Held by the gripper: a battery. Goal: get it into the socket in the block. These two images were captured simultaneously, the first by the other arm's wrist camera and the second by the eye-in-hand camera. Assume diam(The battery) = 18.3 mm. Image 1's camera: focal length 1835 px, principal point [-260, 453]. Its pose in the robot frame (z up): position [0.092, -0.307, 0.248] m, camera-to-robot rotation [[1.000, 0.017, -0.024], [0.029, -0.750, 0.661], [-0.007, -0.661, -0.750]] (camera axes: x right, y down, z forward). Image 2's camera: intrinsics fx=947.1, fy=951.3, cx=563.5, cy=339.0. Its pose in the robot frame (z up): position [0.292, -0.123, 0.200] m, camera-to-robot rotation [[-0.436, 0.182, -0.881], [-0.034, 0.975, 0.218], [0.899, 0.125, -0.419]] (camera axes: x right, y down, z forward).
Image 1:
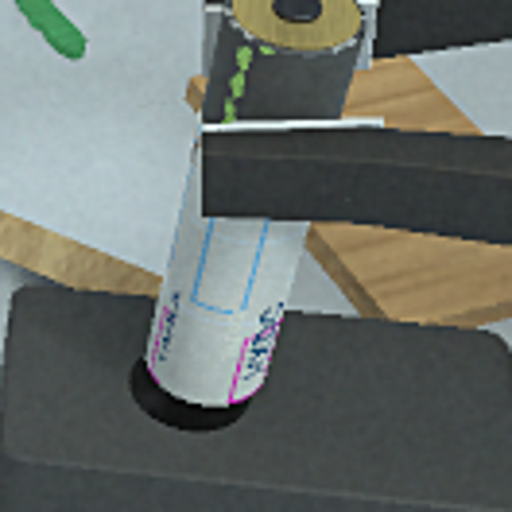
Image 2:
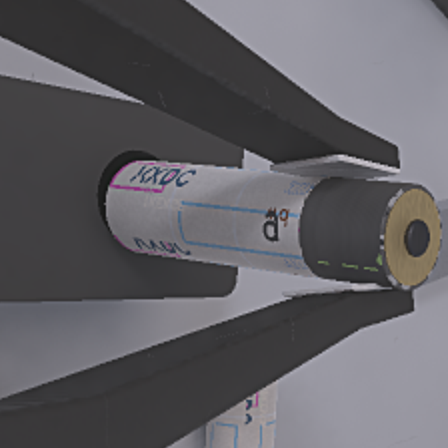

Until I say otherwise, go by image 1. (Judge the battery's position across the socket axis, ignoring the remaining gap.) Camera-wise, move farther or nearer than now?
Nearer
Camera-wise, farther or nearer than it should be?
Farther
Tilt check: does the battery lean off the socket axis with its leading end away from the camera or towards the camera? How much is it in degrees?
Towards, 1°
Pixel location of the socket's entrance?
[189, 387]
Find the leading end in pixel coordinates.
[204, 365]
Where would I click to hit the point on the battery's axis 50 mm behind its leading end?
[272, 104]
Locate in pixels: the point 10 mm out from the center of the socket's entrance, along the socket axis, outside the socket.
[201, 342]
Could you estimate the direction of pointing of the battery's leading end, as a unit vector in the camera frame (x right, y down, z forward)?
[0.00, 0.67, 0.74]
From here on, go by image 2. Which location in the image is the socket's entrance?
[138, 197]
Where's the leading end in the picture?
[143, 206]
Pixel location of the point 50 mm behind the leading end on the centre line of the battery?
[343, 229]
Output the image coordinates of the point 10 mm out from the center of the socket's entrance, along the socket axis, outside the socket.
[173, 201]
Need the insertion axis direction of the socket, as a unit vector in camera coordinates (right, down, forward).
[-0.90, -0.13, 0.42]
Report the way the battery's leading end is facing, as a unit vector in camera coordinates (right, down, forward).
[-0.90, -0.14, 0.42]
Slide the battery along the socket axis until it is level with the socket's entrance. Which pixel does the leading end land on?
[130, 205]
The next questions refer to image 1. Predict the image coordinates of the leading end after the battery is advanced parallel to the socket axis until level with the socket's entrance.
[200, 381]
